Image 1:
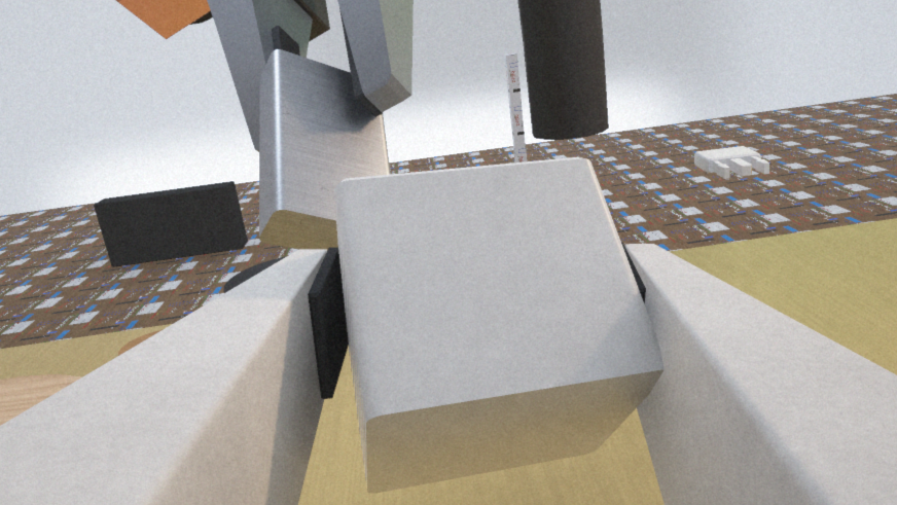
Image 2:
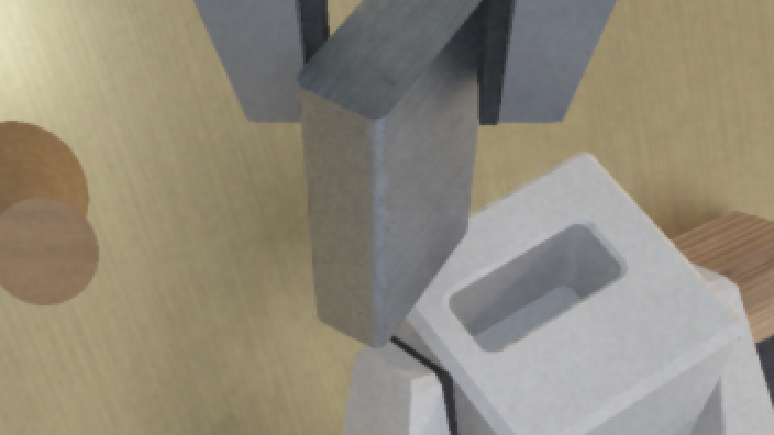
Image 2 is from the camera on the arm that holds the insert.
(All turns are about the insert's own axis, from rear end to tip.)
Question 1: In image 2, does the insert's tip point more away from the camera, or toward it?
away
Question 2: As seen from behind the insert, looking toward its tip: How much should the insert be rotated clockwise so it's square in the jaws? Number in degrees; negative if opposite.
-31
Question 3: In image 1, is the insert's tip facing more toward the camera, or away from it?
toward
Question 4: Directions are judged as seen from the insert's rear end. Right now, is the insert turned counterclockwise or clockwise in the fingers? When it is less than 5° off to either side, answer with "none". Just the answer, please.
clockwise
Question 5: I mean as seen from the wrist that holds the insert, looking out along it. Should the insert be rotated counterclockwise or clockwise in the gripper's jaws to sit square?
counterclockwise
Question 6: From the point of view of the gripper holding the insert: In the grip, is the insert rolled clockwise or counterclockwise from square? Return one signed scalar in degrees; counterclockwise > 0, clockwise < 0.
-31
